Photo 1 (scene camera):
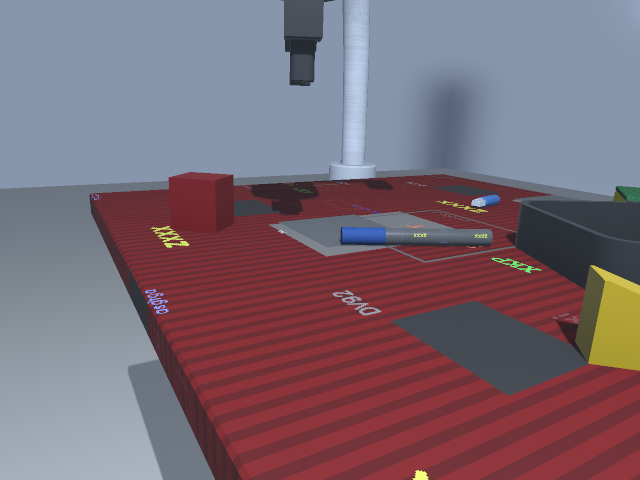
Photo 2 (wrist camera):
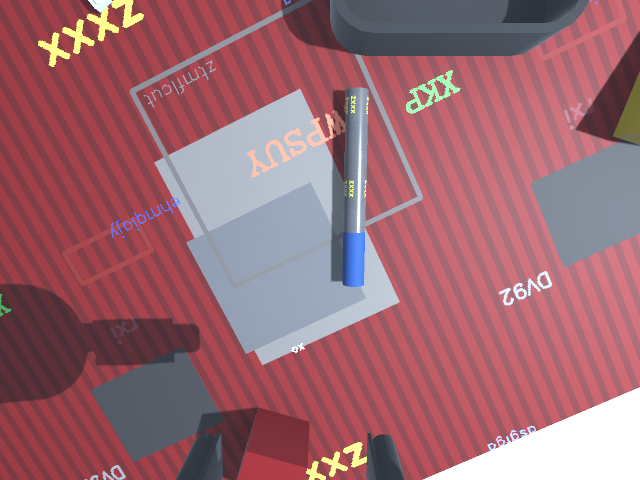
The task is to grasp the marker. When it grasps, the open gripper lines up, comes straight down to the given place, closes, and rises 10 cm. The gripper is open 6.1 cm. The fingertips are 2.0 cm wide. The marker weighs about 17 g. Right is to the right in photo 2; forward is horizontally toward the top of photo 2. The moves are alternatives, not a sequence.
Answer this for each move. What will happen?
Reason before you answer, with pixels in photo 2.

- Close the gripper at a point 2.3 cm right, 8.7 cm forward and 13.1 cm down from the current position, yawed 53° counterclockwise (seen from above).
Open fingertips: (311, 252) and (362, 187)
Their height above the table: 1.0 cm
Way in: a finger hits the marker at (356, 178).
Answer: A finger hits the marker on the way in.

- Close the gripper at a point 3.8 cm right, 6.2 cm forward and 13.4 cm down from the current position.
Open fingertips: (315, 253) and (396, 254)
Their height above the table: 0.7 cm
Way in: clear.
The fingers overlap it by 0.9 cm from their tips.
Width at the pads: 1.5 cm
Once gripped, the pads press on it head-on.
Weight: about 17 g
Center of mass: (355, 191), 4.7 cm horizontally from the middle of where it's gripped
The pads can hold that.
Answer: It's held firmly, and lifts cleanly.

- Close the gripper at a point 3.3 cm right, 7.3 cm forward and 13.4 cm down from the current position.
Open fingertips: (308, 238) and (390, 238)
Their height above the table: 0.7 cm
Way in: clear.
The fingers overlap it by 0.9 cm from their tips.
Width at the pads: 1.5 cm
Once gripped, the pads press on it head-on.
Weight: about 17 g
Center of mass: (355, 191), 3.3 cm horizontally from the middle of where it's gripped
The pads can hold that.
Answer: It's held firmly, and lifts cleanly.

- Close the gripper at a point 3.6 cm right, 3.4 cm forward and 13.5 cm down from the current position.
Open fingertips: (312, 289) and (392, 289)
Their height above the table: 0.7 cm
Way in: clear.
The fingers overlap it by 1.0 cm from their tips.
Width at the pads: 1.5 cm
Once gripped, the pads press on it head-on.
Weight: about 17 g
Center of mass: (355, 191), 6.8 cm horizontally from the middle of where it's gripped
The pads can hold that.
Answer: It's held firmly, and lifts cleanly.

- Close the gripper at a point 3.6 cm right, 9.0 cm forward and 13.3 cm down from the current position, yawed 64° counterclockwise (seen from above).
Open fingertips: (335, 253) and (373, 179)
Their height above the table: 0.9 cm
Way in: a finger hits the marker at (362, 172).
Answer: A finger hits the marker on the way in.
